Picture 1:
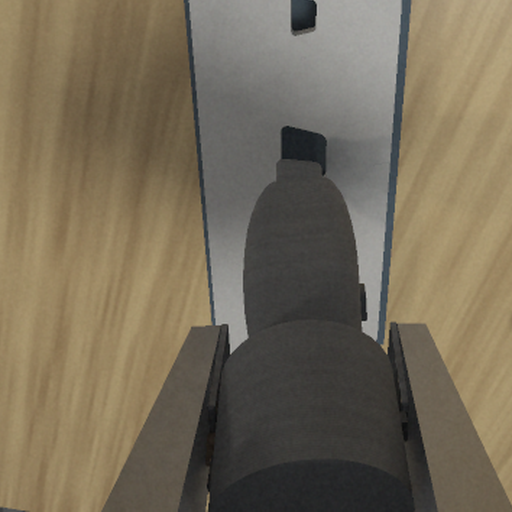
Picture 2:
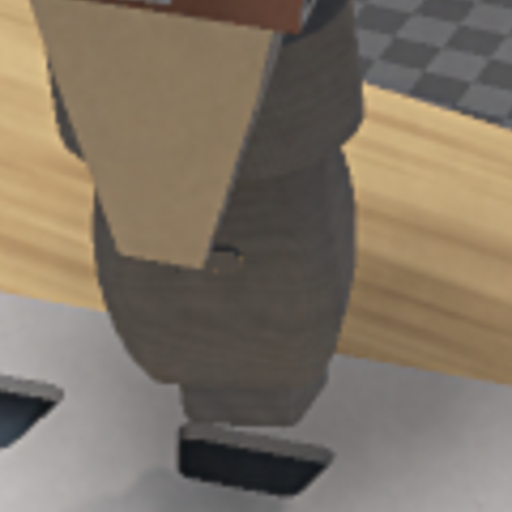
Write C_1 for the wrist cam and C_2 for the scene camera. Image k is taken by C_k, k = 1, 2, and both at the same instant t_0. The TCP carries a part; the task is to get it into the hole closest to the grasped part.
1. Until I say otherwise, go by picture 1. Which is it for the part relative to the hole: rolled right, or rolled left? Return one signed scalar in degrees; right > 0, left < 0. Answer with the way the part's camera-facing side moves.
-5
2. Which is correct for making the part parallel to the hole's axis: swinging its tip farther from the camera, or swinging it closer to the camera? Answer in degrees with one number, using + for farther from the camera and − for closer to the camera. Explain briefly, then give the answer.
Tip at (301, 184)
50 mm back along its center line: (307, 376)
If it were straight, that would be at (289, 359)
The difference has a component of 18.3 px farther from the camera
At about 3.35 px/mm, that's 18.3 / 3.35 = 5.5 mm
Its tail end leans asin(5.5 / 50) = 6° that way, so its tip points closer to the camera
Final answer: 6
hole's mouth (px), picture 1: (303, 159)
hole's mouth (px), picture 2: (247, 461)
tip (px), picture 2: (248, 401)
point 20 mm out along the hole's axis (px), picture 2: (250, 351)
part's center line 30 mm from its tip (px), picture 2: (226, 238)
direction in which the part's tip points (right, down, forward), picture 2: [0.16, 0.85, 0.51]
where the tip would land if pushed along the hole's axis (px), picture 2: (246, 460)
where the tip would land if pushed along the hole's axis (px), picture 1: (303, 159)
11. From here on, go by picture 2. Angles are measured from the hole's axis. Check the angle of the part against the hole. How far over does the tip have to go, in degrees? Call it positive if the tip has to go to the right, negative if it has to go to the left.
-7°
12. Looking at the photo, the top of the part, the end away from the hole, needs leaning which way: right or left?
right
